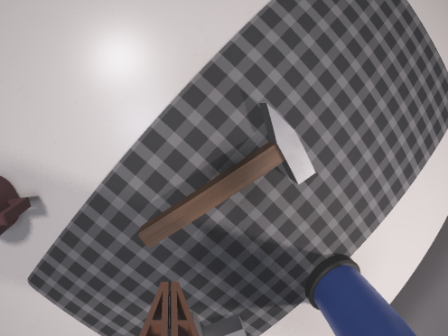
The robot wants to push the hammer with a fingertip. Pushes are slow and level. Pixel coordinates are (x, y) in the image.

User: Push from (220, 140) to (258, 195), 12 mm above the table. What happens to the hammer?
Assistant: It slides, and turns counterclockwise by about 40° (seen from above).

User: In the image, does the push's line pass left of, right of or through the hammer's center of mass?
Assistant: Left of it

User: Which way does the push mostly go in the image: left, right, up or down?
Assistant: down
